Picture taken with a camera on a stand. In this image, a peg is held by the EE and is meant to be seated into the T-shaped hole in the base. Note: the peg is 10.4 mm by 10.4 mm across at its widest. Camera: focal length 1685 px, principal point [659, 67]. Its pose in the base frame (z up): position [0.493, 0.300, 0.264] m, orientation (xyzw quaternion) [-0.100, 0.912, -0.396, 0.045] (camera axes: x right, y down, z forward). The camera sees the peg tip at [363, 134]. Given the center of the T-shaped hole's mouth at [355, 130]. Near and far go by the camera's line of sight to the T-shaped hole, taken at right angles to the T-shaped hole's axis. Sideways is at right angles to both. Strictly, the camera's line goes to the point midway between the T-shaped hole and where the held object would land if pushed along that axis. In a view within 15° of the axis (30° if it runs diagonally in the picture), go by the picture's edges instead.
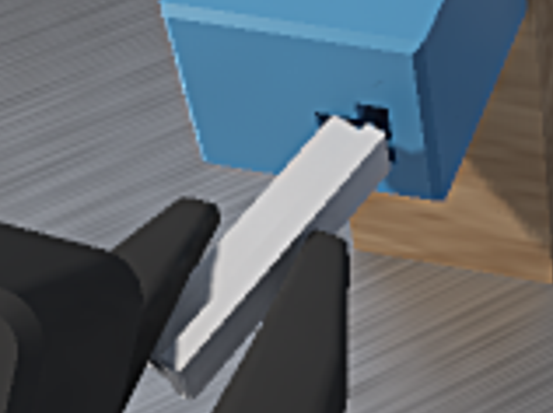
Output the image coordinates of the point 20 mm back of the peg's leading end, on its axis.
[279, 229]
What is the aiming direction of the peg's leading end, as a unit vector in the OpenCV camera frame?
[0.53, -0.69, 0.50]
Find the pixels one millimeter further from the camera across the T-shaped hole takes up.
4.1
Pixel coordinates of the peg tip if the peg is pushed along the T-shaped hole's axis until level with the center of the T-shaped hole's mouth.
[369, 122]
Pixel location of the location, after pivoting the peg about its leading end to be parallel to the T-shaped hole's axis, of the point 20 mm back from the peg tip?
[315, 229]
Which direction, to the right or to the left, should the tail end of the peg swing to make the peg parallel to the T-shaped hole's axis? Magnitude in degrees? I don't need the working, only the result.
14° right
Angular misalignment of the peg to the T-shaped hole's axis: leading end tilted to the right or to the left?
right
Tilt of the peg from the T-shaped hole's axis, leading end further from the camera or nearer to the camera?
nearer
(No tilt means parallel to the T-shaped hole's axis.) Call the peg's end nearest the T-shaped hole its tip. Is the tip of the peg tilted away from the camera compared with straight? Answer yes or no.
no
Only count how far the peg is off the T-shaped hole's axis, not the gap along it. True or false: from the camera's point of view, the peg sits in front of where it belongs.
True
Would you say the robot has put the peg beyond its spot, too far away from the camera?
No
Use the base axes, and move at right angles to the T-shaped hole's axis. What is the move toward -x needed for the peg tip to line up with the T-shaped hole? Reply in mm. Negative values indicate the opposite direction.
-2.6
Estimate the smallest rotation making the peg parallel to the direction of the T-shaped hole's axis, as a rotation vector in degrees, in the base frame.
[9, 0, 20]
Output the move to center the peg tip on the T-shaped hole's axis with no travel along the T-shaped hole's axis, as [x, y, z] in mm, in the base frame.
[2.6, 0.0, -2.5]
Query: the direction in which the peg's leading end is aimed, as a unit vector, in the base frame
[-0.34, -0.93, 0.16]
